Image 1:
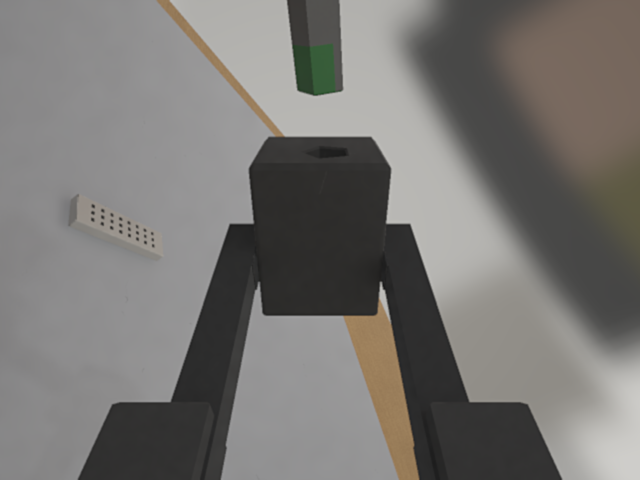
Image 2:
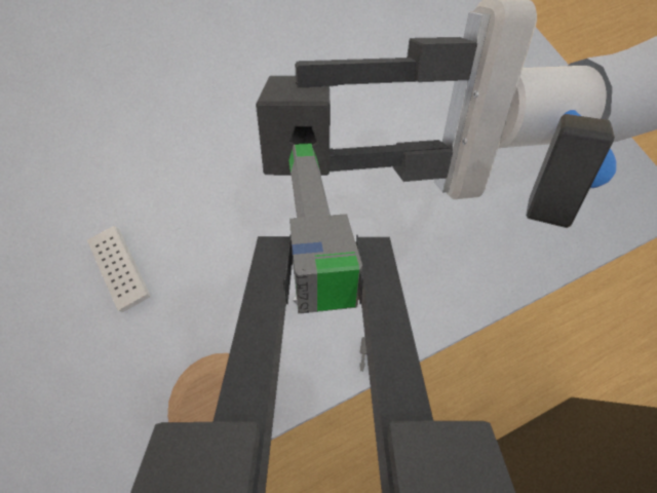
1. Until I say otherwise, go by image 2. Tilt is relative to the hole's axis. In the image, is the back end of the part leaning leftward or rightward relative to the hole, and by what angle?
Rightward, 8°
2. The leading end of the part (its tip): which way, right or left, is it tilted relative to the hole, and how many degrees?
Left, 8°
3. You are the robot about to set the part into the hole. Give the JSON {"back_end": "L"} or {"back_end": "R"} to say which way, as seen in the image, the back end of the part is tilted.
{"back_end": "R"}
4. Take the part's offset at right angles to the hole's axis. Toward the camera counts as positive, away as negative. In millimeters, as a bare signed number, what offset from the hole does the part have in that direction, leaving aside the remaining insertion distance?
-2
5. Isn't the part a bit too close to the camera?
No
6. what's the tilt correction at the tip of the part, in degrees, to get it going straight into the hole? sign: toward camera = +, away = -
-4°
